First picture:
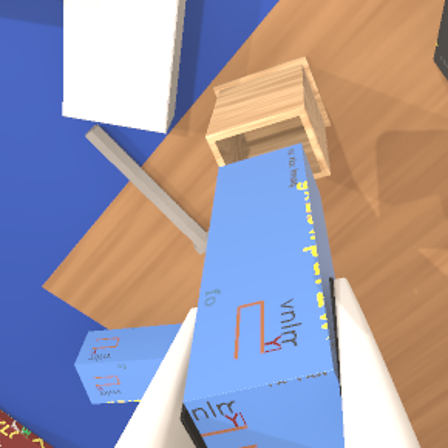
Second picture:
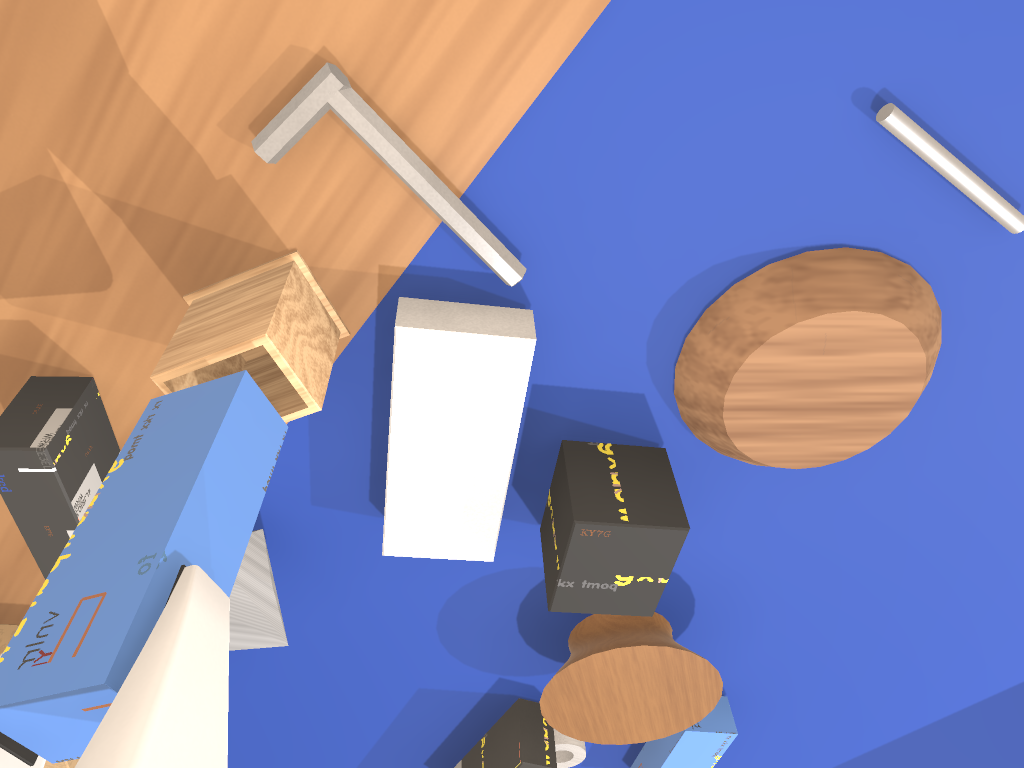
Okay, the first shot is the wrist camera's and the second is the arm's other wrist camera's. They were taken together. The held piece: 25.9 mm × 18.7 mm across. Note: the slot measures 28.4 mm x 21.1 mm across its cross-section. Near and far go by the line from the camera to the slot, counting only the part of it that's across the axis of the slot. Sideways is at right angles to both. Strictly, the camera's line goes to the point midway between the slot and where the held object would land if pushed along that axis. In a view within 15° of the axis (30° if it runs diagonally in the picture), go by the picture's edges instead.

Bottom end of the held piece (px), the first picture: (269, 181)
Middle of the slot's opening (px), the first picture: (268, 156)
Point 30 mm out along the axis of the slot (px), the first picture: (263, 214)
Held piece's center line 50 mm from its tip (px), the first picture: (272, 306)
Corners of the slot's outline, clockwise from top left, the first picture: (214, 141), (299, 115), (321, 171), (239, 194)
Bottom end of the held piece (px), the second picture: (220, 413)
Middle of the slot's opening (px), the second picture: (237, 395)
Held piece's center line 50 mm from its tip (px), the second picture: (140, 588)
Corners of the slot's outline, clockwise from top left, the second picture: (163, 382), (262, 344), (308, 407), (214, 440)
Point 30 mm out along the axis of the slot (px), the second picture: (204, 479)
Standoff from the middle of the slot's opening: 10.1 mm
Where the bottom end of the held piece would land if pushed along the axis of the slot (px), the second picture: (231, 387)
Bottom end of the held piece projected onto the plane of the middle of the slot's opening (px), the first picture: (270, 163)
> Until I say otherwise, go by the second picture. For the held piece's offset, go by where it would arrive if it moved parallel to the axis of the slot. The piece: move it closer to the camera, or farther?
Farther
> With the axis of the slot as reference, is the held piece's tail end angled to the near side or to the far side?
Far side
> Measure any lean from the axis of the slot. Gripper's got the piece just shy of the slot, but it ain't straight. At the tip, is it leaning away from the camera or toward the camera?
Toward
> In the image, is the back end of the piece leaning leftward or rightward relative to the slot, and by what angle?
Leftward, 2°
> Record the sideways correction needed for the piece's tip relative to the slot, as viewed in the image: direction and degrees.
Left, 2°
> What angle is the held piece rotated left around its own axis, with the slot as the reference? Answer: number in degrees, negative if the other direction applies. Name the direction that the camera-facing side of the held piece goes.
-2
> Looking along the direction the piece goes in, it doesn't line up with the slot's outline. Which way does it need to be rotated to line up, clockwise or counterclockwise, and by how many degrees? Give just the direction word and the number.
counterclockwise 2
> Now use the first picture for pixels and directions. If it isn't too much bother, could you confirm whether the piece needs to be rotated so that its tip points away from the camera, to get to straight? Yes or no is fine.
No
